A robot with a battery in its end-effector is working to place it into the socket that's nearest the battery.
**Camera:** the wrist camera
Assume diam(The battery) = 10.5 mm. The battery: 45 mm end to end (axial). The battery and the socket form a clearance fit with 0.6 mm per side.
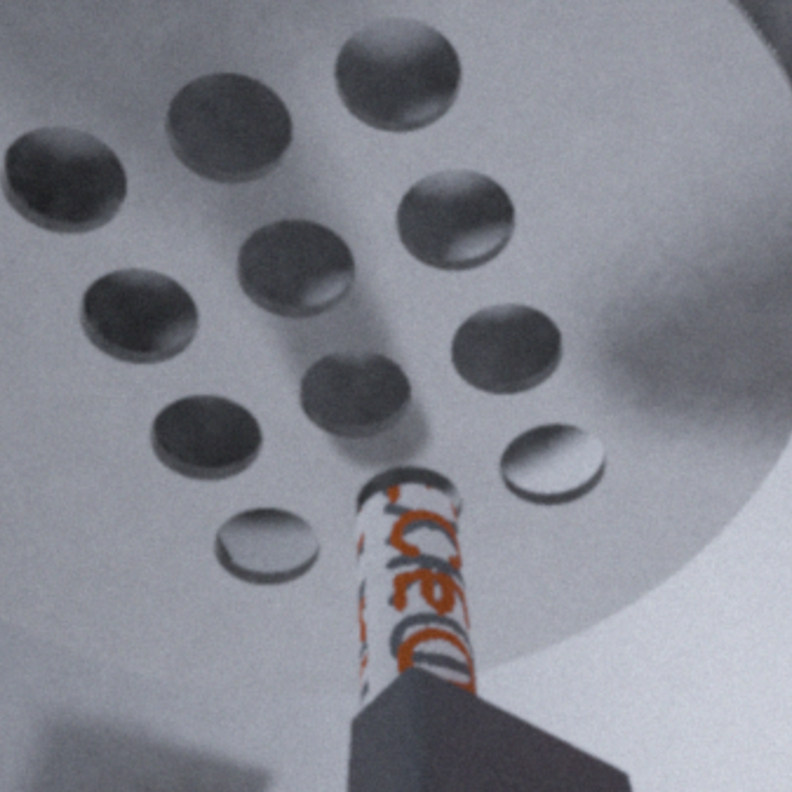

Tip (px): (407, 520)
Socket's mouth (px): (408, 506)
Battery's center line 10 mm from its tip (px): (412, 595)
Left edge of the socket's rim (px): (355, 507)
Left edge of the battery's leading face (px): (358, 523)
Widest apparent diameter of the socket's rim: 107 px
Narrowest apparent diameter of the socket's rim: 80 px
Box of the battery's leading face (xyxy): [358, 483, 455, 556]
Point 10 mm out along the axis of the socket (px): (408, 577)
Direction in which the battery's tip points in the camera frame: [-0.12, -0.44, 0.89]
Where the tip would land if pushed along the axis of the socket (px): (407, 482)
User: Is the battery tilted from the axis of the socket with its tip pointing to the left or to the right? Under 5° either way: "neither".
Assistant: neither
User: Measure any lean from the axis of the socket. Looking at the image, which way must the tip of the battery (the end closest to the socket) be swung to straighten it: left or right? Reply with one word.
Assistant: right
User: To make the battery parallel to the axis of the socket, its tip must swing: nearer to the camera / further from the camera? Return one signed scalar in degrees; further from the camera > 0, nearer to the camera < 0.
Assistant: -1
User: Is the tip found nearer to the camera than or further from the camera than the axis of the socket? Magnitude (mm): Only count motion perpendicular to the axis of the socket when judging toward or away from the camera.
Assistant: 3.5 mm nearer
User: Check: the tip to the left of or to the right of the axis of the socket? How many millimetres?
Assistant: 0.2 mm left
